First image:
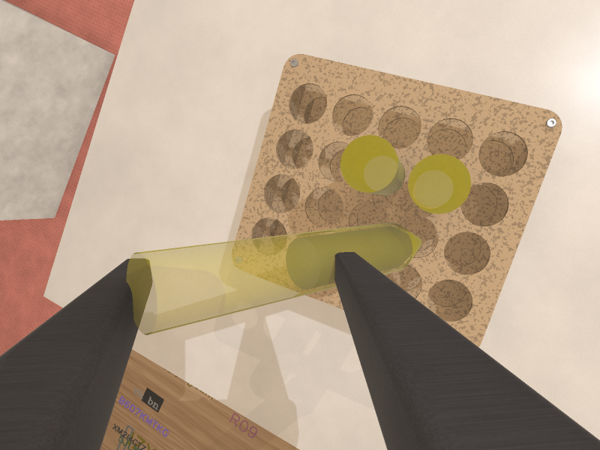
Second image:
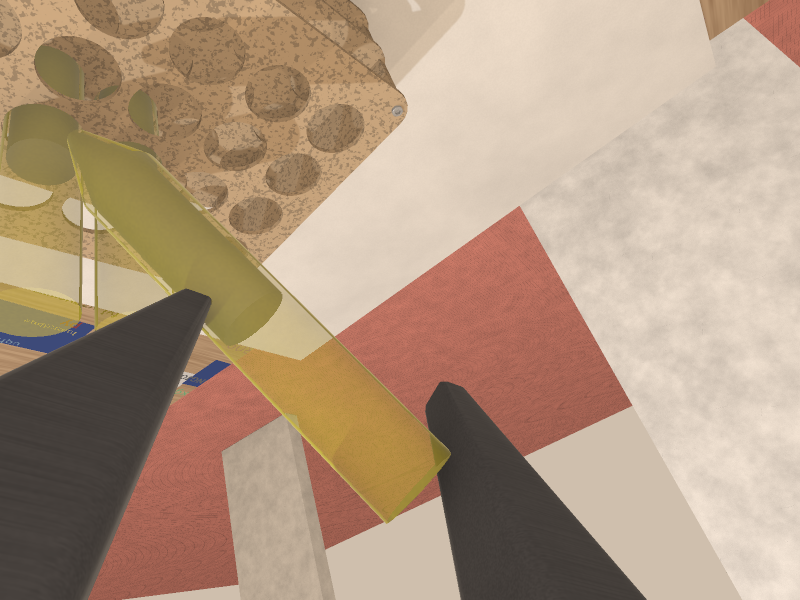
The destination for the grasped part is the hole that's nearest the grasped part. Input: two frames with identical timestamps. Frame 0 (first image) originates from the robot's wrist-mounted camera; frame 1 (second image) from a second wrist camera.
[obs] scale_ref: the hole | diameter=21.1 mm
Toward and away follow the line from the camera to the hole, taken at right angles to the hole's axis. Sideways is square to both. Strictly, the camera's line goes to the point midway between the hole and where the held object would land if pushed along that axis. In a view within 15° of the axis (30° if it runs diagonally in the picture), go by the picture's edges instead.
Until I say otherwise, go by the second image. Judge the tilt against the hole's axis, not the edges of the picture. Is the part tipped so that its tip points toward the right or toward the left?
Its tip points toward the left.
